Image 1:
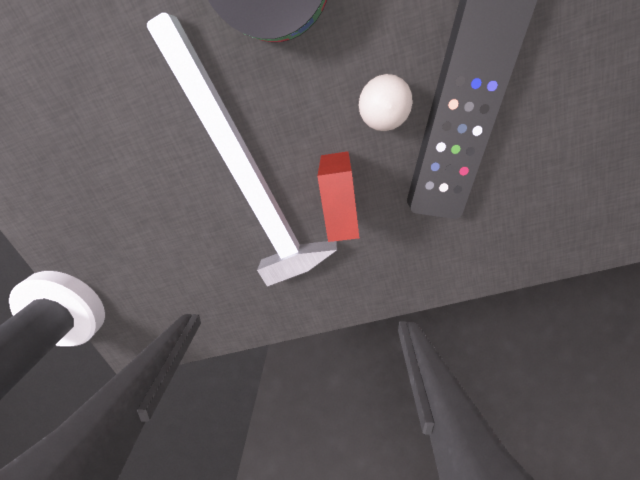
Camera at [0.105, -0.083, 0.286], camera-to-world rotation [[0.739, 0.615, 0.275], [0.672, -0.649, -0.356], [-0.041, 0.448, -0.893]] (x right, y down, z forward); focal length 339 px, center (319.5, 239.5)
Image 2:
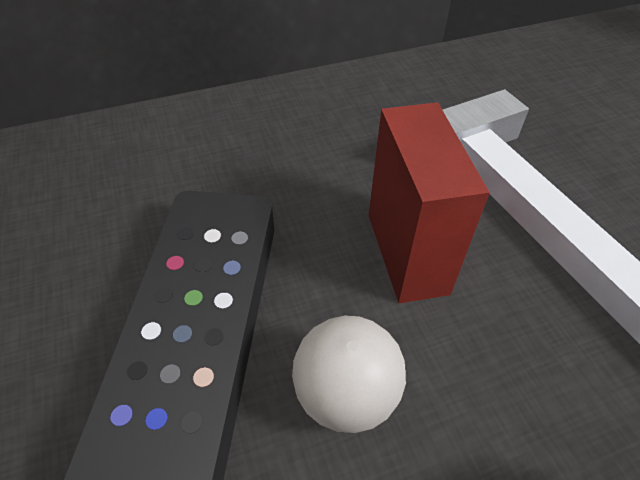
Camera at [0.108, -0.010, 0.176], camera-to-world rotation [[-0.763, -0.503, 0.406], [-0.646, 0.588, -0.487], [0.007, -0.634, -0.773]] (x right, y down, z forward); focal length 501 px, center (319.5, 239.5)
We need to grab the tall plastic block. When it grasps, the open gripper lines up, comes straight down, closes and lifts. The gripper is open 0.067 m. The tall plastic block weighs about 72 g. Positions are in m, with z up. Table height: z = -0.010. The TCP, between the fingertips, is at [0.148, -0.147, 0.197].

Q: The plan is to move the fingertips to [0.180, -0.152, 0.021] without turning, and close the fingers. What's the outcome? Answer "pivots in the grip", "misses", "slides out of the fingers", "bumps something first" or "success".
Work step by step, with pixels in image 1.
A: Open fingertips: [303, 205] and [384, 207]
Their height above the table: 0.031 m
Way in: clear.
The fingers overlap it by 0.033 m from their tips.
Width at the pads: 0.024 m
Once gripped, the pads press on it about 10° from head-on.
Weight: about 72 g
Center of mass: [338, 194], 0.011 m horizontally from the middle of where it's gripped
The pads can hold that.
Answer: success
